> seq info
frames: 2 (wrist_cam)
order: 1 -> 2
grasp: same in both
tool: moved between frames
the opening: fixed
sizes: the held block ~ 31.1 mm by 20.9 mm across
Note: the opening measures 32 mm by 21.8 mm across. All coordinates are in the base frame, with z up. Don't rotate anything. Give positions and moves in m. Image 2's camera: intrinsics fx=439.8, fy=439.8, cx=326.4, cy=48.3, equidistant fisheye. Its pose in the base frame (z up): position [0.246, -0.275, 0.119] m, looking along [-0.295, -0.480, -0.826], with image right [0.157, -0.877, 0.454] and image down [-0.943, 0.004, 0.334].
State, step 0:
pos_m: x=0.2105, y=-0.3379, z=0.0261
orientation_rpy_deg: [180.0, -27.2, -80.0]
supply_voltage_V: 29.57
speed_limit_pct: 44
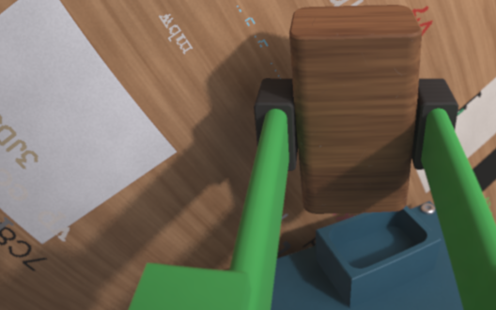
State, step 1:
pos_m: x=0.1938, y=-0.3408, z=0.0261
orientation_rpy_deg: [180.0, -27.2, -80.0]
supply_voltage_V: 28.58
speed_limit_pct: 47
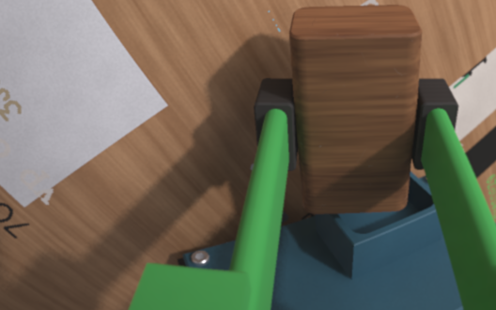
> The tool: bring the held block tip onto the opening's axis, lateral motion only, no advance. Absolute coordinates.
x=0.1957, y=-0.3516, z=0.0263

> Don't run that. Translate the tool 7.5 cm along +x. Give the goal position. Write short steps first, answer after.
Now at x=0.1938, y=-0.3408, z=0.0261
Move by x=0.0750, y=0.0000, z=0.0000
x: 0.1938 + 0.0750 = 0.2688
y: -0.3408 + 0.0000 = -0.3408
z: 0.0261 + 0.0000 = 0.0261
Answer: x=0.2688, y=-0.3408, z=0.0261

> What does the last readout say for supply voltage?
28.58 V
